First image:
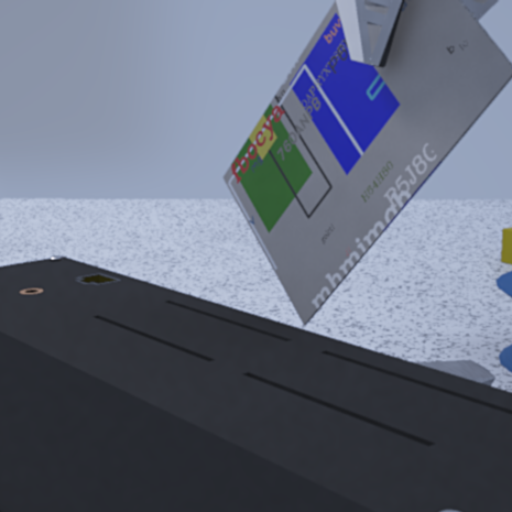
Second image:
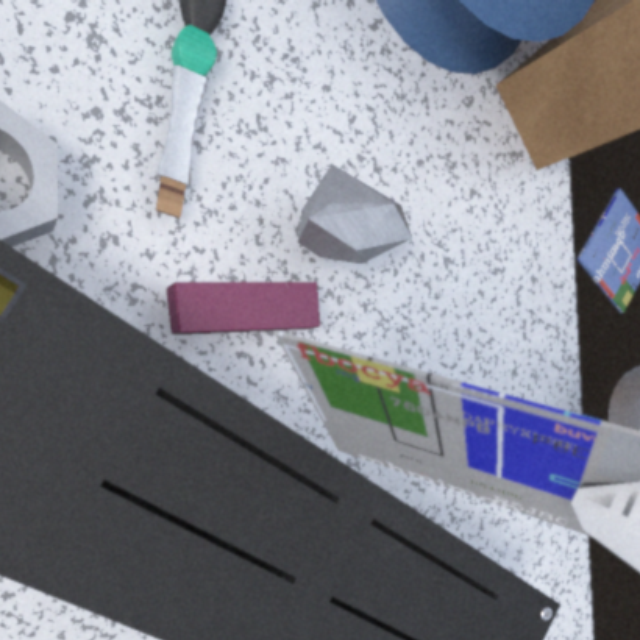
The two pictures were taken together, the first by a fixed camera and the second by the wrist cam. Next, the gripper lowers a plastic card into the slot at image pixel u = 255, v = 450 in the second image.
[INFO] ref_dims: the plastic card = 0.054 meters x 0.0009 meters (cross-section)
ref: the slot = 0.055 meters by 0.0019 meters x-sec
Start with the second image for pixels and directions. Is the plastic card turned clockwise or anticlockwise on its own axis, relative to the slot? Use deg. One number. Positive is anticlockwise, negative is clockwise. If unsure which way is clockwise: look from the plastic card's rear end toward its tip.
-4

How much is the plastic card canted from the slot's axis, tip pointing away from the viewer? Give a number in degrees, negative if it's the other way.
-40

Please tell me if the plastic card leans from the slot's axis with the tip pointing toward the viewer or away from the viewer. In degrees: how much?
toward, 40°

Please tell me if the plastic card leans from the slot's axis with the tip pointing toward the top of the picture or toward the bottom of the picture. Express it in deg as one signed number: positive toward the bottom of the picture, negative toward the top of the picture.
-10

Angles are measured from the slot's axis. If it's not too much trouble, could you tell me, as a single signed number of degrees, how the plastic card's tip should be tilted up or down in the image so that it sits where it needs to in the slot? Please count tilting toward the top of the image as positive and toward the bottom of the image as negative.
-10°

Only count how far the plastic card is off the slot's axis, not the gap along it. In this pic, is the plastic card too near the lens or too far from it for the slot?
Too far

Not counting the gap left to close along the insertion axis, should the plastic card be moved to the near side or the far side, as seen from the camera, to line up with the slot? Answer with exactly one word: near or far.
near

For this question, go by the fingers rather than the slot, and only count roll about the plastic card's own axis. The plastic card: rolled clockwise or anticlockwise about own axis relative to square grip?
anticlockwise

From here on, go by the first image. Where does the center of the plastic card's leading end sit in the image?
[262, 248]

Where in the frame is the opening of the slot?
[223, 319]

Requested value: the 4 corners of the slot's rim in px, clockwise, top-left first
[164, 301], [170, 300], [291, 339], [285, 341]

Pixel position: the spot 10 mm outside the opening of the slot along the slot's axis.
[222, 283]

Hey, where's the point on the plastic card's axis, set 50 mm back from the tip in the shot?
[360, 112]

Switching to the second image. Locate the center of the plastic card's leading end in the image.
[311, 400]

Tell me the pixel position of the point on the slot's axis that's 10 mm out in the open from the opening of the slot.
[269, 453]

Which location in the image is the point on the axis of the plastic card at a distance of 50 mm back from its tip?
[528, 468]

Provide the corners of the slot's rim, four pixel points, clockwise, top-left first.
[160, 388], [338, 497], [335, 503], [156, 395]

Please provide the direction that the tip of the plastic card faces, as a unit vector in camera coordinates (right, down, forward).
[-0.89, -0.31, 0.33]

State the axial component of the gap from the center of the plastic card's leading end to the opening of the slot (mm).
17.5 mm

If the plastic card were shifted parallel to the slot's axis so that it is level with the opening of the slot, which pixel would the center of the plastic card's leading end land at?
[282, 399]

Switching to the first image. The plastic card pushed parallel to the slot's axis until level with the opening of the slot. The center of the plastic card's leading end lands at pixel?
[263, 309]

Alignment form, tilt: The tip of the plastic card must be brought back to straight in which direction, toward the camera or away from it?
The tip must be brought back 31° toward the camera.

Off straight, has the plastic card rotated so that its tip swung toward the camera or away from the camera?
Away from the camera

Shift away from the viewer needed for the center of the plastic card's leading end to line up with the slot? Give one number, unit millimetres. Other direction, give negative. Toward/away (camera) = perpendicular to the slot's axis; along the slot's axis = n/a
-9.3

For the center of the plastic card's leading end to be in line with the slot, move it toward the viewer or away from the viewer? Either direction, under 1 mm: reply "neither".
toward
